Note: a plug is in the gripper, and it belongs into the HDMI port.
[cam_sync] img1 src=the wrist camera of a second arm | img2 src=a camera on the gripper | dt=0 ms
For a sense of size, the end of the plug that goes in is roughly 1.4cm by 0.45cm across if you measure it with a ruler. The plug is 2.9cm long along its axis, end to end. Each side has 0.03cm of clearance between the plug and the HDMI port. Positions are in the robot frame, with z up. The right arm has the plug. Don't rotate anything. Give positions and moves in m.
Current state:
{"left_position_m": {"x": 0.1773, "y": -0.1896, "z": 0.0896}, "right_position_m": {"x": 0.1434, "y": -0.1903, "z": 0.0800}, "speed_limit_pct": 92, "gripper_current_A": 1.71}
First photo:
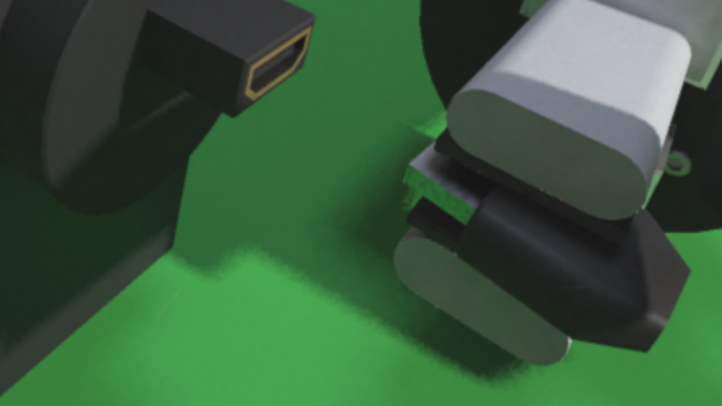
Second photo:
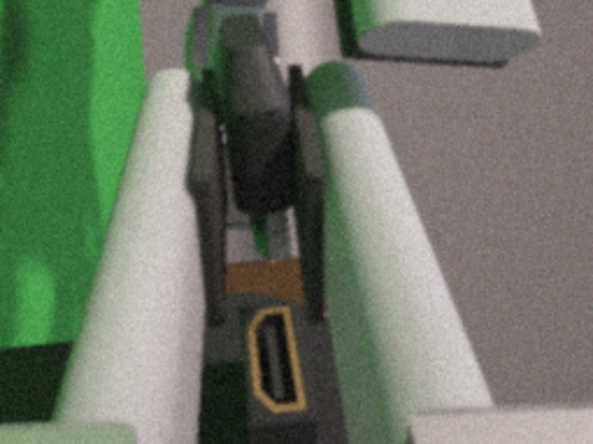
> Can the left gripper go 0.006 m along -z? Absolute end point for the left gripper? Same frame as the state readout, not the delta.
{"x": 0.1773, "y": -0.1896, "z": 0.0836}
